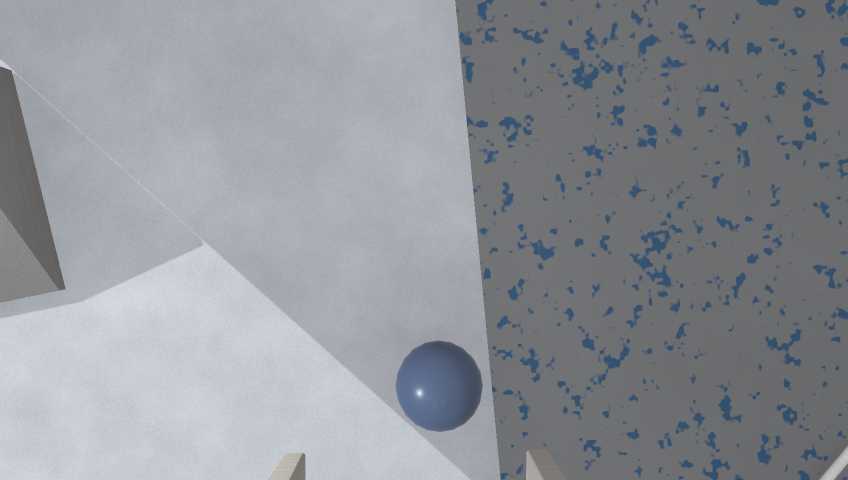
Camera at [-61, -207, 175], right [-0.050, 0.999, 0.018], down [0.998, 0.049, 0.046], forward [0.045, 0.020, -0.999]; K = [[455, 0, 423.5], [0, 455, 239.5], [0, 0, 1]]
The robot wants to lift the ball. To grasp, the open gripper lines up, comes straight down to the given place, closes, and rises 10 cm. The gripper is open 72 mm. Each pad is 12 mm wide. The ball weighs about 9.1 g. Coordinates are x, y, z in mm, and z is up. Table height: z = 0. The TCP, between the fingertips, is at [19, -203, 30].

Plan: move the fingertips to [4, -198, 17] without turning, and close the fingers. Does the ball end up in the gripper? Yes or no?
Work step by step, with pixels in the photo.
Open fingertips: [329, 406] and [533, 404]
Their height above the table: 17 mm
Way in: clear.
The fingers overlap it by 14 mm from their tips.
Width at the pads: 29 mm
Once gripped, the pads press on it about 15° from head-on.
Weight: about 9.1 g
Center of mass: [439, 385], 7 mm horizontally from the middle of where it's gripped
The pads can hold that.
Answer: Yes
